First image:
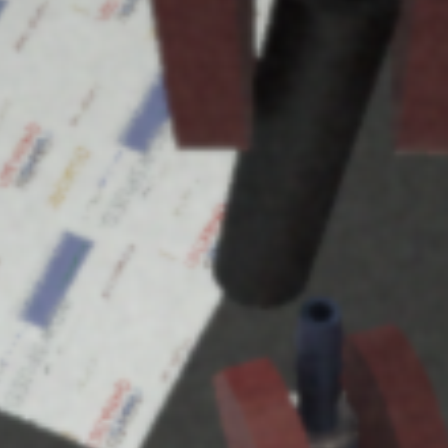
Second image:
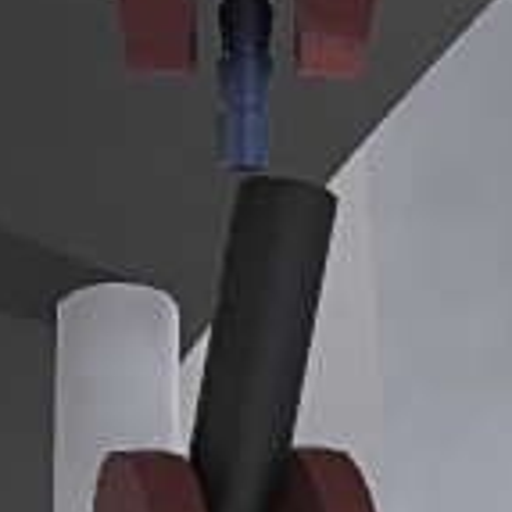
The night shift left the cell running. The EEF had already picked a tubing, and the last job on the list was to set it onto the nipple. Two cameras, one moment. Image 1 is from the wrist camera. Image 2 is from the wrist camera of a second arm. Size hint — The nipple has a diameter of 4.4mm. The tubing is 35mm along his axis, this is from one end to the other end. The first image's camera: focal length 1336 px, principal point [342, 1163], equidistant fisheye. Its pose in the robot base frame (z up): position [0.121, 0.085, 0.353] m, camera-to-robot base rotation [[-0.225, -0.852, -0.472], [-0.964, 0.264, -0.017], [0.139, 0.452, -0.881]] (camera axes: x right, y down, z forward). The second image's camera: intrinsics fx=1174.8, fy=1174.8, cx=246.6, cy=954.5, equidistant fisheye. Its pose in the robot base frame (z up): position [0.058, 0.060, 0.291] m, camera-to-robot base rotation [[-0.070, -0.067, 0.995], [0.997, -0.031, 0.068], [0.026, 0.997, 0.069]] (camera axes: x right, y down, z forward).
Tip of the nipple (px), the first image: [320, 311]
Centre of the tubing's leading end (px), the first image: [259, 273]
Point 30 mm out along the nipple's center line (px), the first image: [326, 73]
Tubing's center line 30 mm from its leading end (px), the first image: [328, 31]
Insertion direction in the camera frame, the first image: [-0.03, -0.04, 1.00]
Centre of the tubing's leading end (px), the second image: [289, 187]
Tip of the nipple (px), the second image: [244, 168]
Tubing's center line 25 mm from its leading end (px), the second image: [235, 476]
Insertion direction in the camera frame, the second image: [0.01, -0.87, -0.49]
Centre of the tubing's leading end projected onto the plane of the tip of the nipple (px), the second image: [289, 178]
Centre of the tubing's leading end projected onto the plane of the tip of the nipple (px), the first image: [260, 278]
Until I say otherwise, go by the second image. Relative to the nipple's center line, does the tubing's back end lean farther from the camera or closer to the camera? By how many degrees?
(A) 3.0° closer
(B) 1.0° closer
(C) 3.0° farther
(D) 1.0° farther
A
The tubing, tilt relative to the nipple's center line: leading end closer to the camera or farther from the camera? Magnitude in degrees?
Farther, 3.0°
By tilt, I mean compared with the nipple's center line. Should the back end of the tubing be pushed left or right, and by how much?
Right, 9.5°
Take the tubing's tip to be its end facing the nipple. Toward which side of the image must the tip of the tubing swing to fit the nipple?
Left
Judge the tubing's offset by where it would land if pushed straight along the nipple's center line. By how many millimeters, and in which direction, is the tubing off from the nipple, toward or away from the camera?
5.2 mm away from the camera
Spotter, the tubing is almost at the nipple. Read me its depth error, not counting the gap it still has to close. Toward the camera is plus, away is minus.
-5.2 mm
